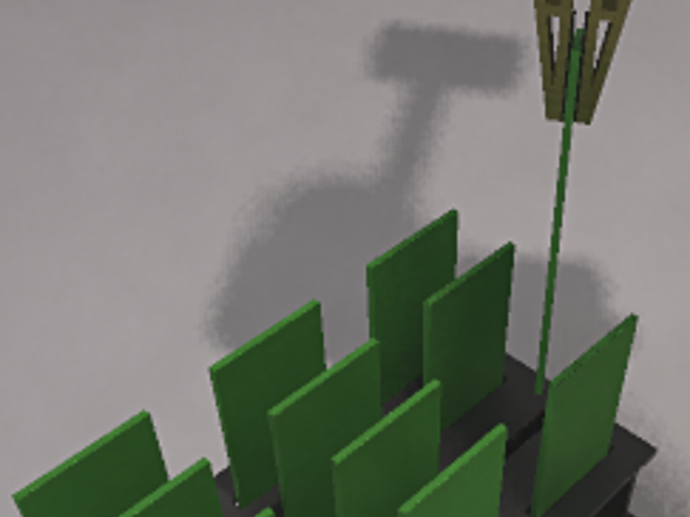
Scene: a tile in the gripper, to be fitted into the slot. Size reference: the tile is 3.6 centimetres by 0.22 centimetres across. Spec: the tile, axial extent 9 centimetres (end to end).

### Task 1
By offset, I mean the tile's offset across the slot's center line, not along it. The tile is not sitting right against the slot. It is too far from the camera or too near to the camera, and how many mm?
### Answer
Too far from the camera, by 7.8 mm.
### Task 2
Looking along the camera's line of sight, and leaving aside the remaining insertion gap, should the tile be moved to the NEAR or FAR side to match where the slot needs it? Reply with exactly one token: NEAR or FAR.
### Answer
NEAR
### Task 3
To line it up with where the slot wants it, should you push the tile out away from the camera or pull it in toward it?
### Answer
Pull in
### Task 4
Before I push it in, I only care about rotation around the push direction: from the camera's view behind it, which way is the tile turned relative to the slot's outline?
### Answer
Counterclockwise
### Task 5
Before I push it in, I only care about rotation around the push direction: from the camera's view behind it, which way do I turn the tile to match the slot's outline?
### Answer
Clockwise
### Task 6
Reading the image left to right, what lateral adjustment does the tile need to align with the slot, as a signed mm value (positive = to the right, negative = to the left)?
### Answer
-5.0 mm
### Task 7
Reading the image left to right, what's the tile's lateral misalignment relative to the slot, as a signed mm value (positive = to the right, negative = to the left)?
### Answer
+5.0 mm
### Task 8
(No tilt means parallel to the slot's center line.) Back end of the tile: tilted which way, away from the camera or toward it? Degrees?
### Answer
Away from the camera, 19°
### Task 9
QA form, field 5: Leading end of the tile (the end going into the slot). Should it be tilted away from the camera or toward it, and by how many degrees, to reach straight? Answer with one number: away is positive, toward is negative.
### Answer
19°
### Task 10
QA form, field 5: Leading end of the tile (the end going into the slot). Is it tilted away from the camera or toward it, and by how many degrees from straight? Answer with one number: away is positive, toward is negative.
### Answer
-19°
